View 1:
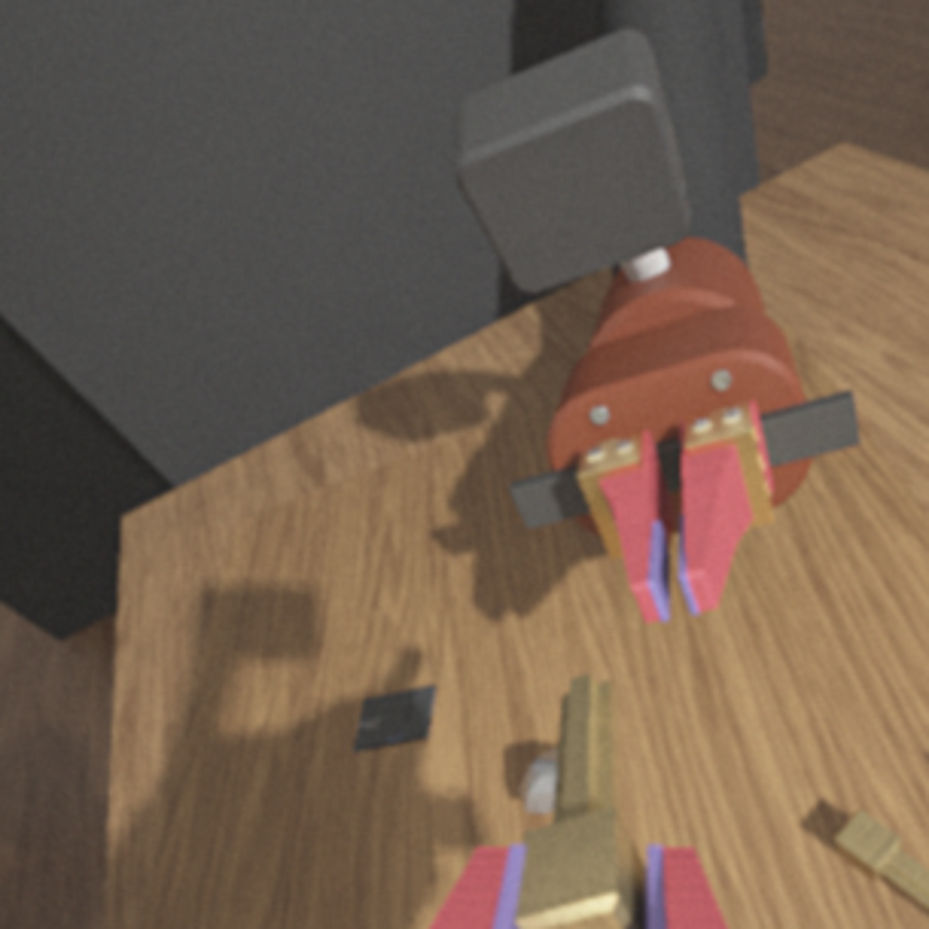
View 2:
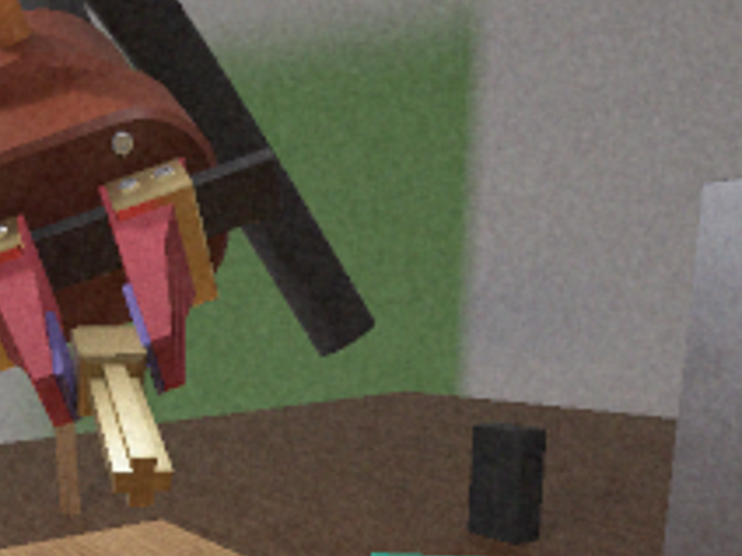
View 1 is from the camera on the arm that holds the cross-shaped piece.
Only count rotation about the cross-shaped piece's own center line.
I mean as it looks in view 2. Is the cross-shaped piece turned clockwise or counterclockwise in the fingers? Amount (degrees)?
Clockwise, 19.3°
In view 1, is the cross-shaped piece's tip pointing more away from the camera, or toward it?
Away
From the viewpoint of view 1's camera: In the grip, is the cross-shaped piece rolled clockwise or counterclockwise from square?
Counterclockwise
